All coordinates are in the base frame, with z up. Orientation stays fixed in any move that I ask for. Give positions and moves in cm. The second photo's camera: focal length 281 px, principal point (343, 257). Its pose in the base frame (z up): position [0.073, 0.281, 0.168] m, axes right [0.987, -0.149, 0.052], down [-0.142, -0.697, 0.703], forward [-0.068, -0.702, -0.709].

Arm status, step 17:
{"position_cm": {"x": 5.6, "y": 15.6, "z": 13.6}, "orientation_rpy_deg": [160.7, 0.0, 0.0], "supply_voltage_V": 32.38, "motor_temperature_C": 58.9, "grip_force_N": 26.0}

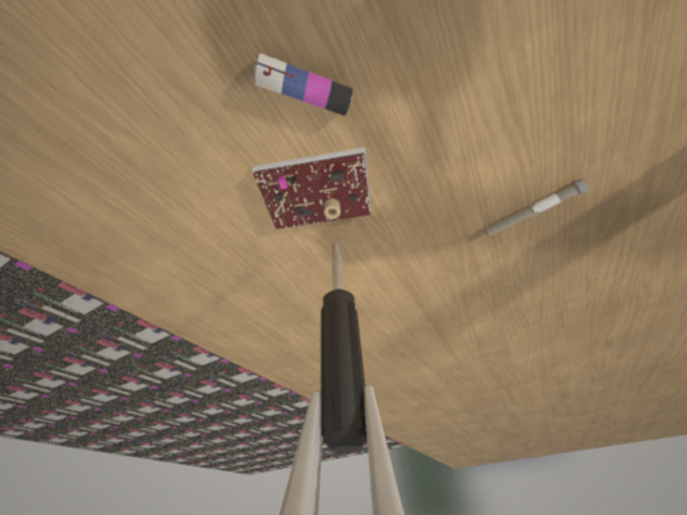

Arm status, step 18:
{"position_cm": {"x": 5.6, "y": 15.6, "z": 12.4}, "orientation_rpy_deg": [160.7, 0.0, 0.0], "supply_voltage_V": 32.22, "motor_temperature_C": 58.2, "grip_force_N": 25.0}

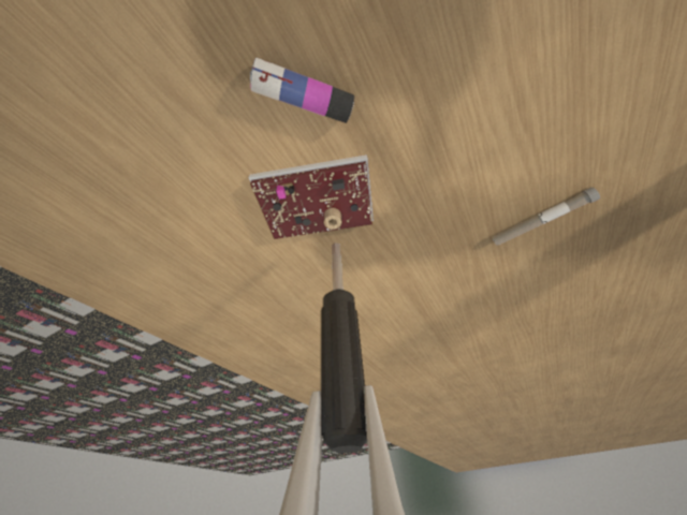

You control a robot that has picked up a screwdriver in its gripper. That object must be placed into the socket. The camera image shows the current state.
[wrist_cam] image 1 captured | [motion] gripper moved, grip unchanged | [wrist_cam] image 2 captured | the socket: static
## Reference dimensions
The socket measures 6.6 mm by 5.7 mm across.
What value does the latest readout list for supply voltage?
32.22 V
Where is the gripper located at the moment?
{"x": 5.6, "y": 15.6, "z": 12.4}
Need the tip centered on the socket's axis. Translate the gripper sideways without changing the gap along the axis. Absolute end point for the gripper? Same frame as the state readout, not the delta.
{"x": 5.6, "y": 16.7, "z": 12.4}
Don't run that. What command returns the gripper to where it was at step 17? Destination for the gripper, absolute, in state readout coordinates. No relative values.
{"x": 5.6, "y": 15.6, "z": 13.6}
